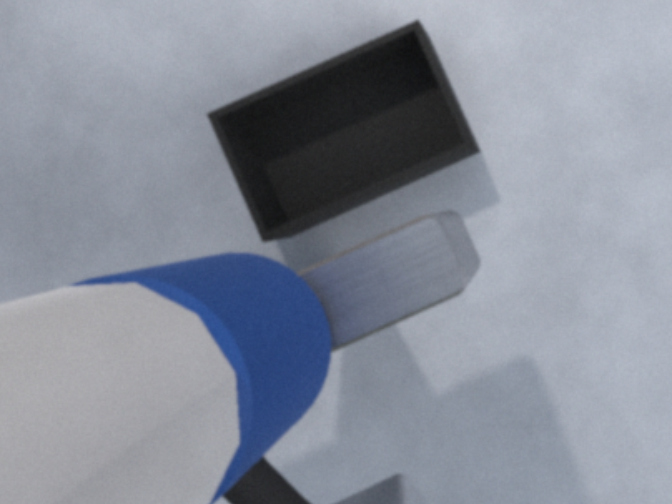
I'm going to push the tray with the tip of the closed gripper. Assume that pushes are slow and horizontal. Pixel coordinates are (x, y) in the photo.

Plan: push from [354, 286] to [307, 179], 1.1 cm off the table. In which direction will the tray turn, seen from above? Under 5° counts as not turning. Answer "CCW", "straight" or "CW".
CW
